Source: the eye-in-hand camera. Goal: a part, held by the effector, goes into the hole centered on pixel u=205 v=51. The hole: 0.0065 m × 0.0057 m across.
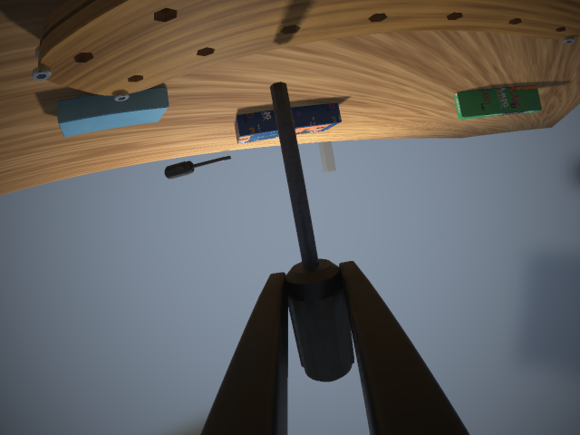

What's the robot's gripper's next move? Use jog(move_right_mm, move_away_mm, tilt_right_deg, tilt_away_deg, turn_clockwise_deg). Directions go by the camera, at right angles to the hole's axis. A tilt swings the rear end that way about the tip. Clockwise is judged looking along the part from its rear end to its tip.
jog(-22.6, -17.8, 0, 0, -2)

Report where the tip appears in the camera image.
x=277, y=84

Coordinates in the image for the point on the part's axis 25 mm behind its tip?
x=289, y=148

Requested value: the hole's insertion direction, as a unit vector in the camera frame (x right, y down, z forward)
[-0.18, -0.97, -0.14]

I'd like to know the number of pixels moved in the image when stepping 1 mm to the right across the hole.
3.1

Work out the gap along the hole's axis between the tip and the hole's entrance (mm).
10

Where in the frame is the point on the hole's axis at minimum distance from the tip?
x=209, y=79

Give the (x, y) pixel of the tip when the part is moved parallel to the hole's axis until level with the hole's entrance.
x=273, y=60
